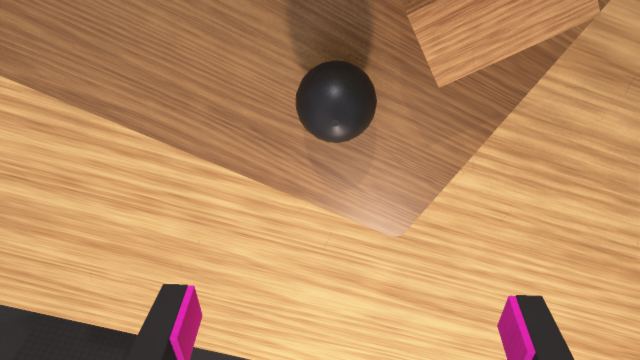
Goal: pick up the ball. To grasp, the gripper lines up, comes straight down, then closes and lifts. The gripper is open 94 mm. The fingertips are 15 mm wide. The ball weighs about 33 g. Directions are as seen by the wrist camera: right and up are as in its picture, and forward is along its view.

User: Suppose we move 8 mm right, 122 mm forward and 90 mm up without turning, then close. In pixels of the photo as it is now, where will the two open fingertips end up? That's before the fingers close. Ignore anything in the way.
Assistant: [268, 91] and [430, 93]

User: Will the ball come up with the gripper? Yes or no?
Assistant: Yes

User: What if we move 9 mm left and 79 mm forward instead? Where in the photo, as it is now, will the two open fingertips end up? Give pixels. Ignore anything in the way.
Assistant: [224, 257] and [417, 263]
